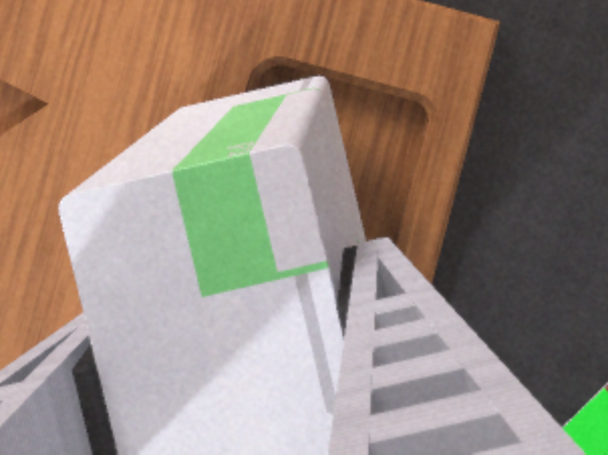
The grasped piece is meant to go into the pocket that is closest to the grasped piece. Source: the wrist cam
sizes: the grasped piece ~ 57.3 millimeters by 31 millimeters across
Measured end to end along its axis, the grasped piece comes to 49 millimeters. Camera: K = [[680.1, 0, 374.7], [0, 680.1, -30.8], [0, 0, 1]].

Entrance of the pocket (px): [308, 234]
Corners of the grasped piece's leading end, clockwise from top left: [172, 109], [326, 73], [393, 356], [240, 391]
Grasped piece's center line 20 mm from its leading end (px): [267, 281]
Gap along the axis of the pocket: 2.7 mm
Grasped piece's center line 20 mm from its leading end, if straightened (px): [269, 276]
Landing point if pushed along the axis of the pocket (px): [284, 228]
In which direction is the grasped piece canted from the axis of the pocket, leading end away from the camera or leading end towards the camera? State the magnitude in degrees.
Towards, 3 degrees
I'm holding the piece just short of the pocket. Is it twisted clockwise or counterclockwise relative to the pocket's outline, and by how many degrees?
Counterclockwise, 28 degrees.
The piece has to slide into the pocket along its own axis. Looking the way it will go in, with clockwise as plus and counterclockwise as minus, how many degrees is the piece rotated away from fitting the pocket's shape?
-28°
